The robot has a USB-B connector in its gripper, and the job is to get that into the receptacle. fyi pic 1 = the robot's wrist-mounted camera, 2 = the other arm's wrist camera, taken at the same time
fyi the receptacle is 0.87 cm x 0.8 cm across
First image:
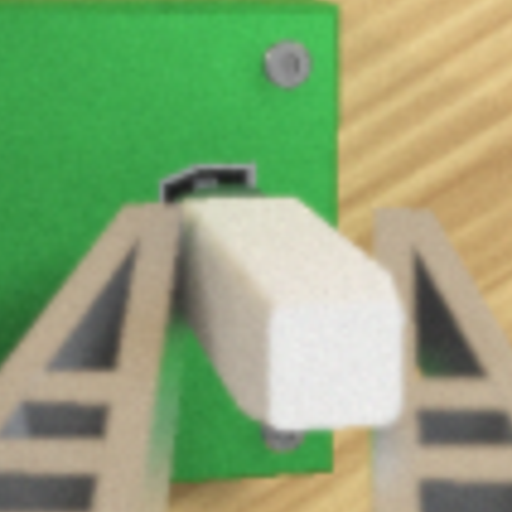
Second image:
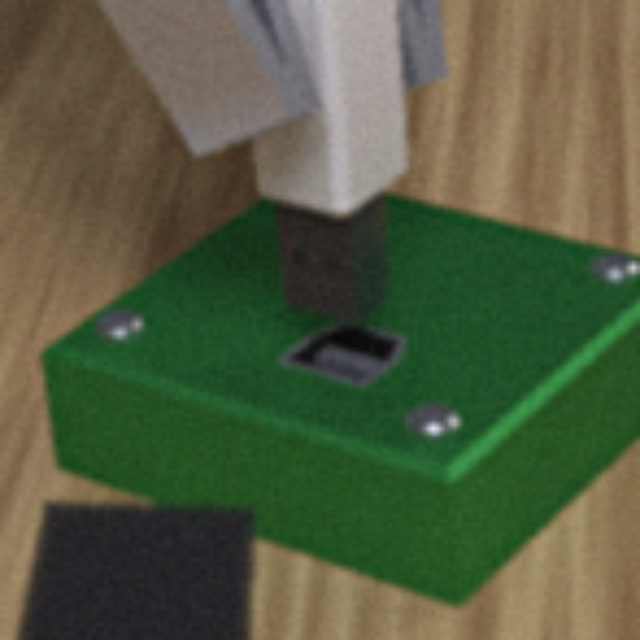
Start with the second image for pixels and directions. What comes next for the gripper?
It's lined up and straight, so guide it straight in.
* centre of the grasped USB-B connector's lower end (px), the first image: (214, 228)
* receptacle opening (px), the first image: (207, 215)
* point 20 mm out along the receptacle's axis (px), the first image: (246, 259)
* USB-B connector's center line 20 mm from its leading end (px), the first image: (257, 276)
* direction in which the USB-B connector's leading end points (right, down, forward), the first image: [-0.26, -0.22, 0.94]
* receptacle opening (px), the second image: (348, 351)
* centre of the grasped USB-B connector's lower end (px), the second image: (343, 299)
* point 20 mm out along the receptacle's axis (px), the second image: (332, 158)
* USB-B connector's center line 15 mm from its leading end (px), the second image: (331, 152)
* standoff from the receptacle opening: 5.4 mm
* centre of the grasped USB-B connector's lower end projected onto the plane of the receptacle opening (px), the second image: (348, 350)
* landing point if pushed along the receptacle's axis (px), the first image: (204, 217)
